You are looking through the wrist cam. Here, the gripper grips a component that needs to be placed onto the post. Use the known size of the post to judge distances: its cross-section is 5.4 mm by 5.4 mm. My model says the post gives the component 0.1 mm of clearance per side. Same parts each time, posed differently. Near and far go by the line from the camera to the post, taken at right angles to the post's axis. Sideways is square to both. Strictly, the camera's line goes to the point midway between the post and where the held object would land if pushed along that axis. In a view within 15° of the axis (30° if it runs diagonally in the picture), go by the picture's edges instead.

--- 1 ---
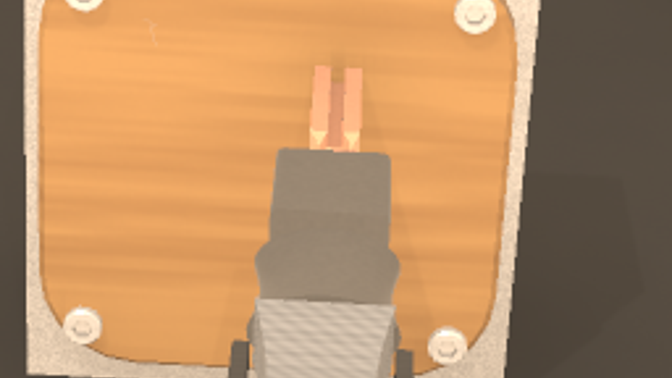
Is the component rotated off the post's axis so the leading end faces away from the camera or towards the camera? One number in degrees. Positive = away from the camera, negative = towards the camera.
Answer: 0
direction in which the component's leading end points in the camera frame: [0.02, -0.46, 0.89]

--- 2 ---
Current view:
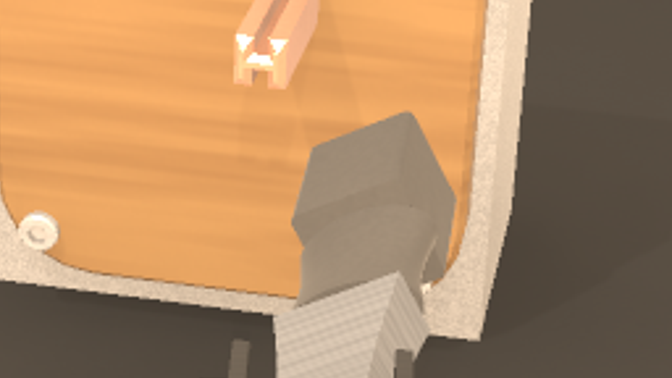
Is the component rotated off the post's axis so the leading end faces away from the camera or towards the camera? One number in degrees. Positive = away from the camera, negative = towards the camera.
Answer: -1
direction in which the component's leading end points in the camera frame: [0.11, -0.51, 0.85]

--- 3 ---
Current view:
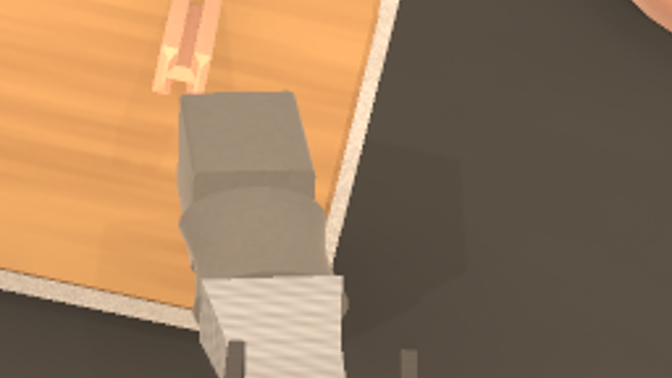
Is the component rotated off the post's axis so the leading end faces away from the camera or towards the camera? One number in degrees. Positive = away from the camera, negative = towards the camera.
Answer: -6
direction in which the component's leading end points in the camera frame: [-0.15, -0.57, 0.81]

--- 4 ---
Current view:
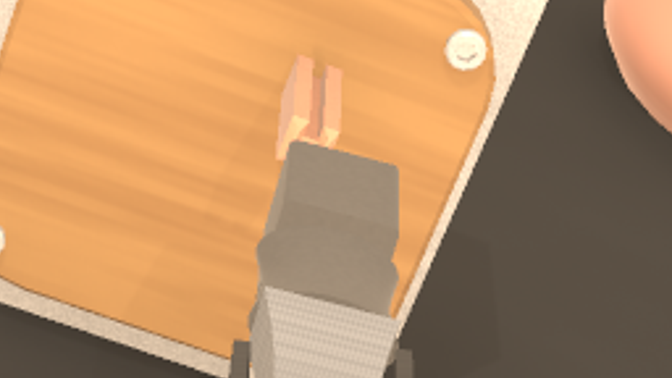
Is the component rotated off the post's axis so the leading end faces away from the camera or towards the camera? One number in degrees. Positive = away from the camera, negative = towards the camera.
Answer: -1
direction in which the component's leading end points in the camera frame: [0.02, -0.46, 0.89]

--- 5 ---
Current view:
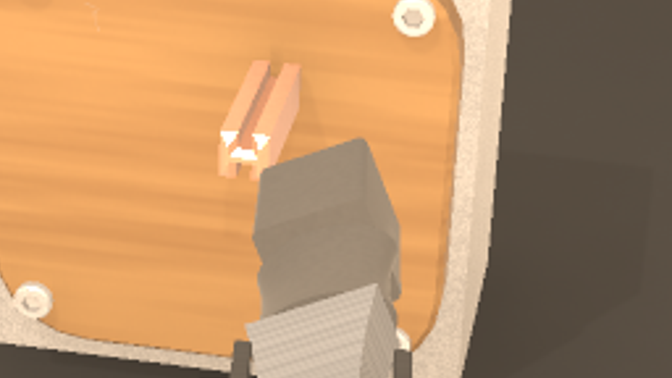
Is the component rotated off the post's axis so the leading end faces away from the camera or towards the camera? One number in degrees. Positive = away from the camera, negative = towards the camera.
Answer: 5
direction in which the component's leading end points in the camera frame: [0.02, -0.46, 0.89]

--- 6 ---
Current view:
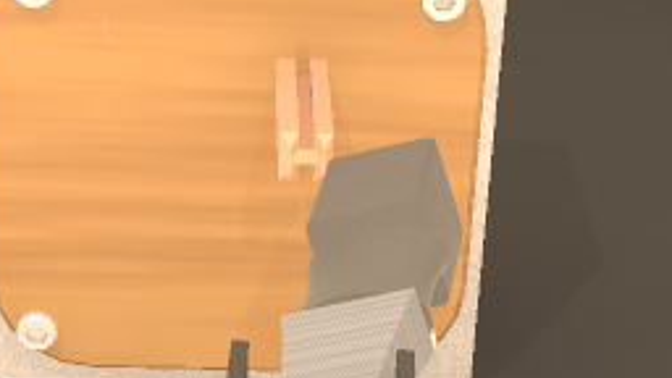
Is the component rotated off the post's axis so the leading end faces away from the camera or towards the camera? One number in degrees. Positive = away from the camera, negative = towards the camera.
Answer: 3
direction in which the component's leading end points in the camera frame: [0.14, -0.46, 0.88]
